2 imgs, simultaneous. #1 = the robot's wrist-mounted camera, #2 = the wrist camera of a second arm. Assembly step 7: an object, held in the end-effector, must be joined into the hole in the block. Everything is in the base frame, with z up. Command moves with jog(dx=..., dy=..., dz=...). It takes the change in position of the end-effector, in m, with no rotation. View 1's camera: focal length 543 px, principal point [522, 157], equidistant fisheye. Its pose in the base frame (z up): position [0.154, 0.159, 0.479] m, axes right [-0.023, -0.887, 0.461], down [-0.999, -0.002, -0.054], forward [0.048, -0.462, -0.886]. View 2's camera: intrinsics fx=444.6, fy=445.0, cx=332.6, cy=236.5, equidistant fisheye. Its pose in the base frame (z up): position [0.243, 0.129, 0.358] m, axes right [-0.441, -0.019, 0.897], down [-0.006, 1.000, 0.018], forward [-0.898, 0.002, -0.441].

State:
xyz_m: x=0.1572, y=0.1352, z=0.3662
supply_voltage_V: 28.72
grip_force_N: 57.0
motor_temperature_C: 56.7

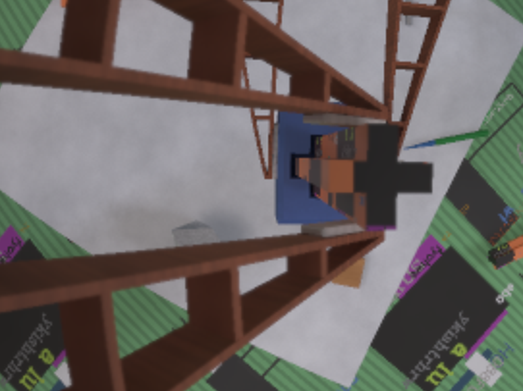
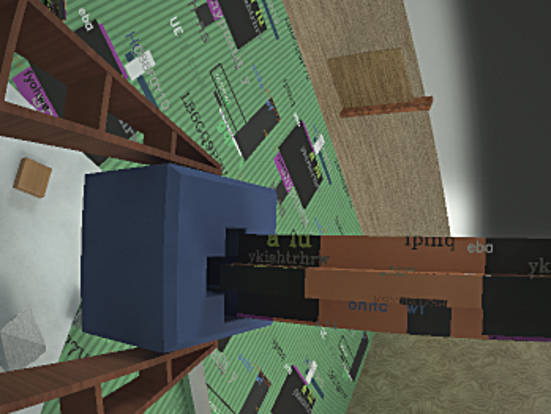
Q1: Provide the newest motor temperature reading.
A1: 56.7 C
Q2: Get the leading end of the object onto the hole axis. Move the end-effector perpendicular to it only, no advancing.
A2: jog(dx=0.0000, dy=0.0000, dz=0.0000)
